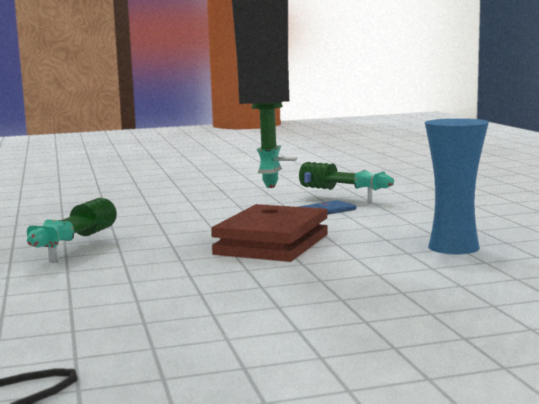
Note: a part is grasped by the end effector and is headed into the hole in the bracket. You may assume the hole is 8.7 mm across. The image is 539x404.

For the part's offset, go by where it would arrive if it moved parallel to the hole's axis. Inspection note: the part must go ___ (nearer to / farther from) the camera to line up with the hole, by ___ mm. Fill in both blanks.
Nearer to, 6.6 mm
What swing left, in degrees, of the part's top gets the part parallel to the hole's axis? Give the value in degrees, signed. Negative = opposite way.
-1
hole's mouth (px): [270, 211]
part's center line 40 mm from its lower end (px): [267, 106]
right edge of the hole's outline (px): [278, 210]
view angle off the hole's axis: 77°
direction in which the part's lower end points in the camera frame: [0.04, 0.98, 0.21]
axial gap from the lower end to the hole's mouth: 10.5 mm
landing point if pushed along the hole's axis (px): [271, 208]
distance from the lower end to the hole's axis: 6.7 mm
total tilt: 1°
